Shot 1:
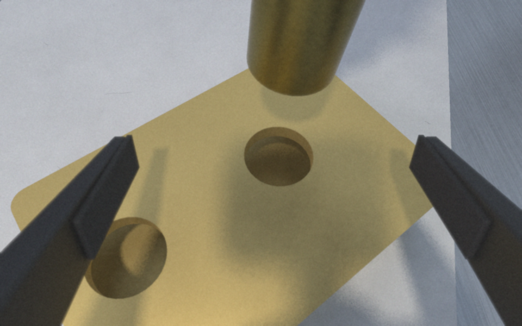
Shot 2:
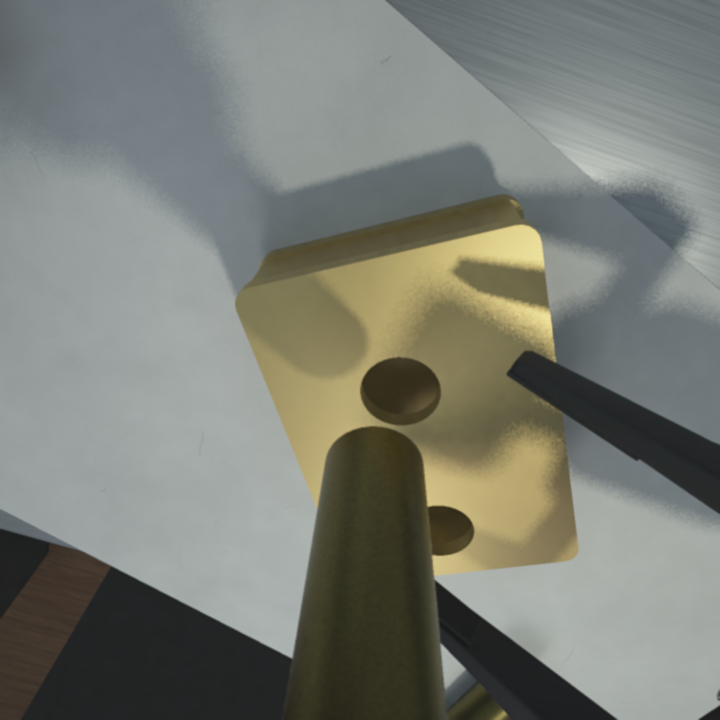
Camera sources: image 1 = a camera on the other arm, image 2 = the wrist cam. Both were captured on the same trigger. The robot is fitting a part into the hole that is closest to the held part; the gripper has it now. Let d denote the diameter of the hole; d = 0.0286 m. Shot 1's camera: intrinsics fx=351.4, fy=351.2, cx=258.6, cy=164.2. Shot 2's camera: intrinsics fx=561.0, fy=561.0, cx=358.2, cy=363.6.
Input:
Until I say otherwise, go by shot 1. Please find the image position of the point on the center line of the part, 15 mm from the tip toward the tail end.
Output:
(301, 20)

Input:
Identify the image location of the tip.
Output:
(291, 60)

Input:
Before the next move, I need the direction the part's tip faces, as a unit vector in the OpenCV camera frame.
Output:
[-0.10, 0.47, 0.88]

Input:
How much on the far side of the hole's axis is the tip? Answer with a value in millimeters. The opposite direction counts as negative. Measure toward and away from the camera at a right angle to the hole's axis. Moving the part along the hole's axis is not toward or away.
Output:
+7

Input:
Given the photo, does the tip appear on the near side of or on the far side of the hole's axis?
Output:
Far side

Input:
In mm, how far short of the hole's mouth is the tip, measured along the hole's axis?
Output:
45 mm

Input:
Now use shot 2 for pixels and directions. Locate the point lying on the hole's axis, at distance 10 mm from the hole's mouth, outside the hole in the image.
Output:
(399, 408)

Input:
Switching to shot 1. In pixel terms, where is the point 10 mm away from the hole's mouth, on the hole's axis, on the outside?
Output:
(280, 141)

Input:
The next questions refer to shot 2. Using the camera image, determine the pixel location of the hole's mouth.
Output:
(400, 392)

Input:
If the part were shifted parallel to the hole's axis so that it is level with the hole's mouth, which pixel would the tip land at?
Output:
(383, 383)

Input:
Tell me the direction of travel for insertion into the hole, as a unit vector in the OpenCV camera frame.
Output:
[0.09, -0.49, 0.86]

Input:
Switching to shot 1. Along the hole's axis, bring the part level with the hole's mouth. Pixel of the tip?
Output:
(279, 140)

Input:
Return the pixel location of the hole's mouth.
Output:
(278, 155)

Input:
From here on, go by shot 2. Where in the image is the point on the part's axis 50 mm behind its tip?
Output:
(368, 619)

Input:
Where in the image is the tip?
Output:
(374, 467)

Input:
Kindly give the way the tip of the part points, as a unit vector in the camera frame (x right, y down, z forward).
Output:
[0.05, -0.45, 0.89]

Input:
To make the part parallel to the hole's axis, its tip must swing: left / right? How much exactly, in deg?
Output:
Right, 2 degrees

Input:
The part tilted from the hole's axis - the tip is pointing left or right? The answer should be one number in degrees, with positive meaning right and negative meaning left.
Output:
-2
